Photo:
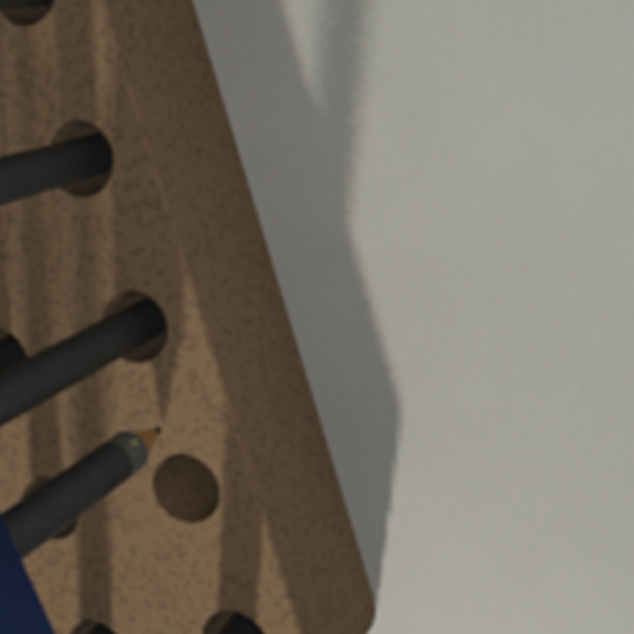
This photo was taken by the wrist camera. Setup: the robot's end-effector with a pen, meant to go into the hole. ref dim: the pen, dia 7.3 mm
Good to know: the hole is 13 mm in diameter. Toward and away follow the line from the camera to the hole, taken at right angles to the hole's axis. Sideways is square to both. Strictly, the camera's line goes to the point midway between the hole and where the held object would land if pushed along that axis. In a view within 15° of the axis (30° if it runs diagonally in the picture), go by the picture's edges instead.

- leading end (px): [159, 429]
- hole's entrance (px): [185, 488]
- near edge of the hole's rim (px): [210, 469]
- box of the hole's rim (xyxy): [152, 454, 219, 522]
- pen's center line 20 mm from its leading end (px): [104, 468]
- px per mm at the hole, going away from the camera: 4.7
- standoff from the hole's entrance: 1.2 mm
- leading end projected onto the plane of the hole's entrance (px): [162, 426]
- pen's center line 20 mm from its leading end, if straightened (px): [105, 467]

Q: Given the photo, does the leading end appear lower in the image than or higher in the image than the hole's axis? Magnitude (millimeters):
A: 10.9 mm higher

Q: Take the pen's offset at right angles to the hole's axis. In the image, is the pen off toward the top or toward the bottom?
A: Top

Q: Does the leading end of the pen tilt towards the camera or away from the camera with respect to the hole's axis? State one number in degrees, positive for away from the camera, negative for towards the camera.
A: -0.7
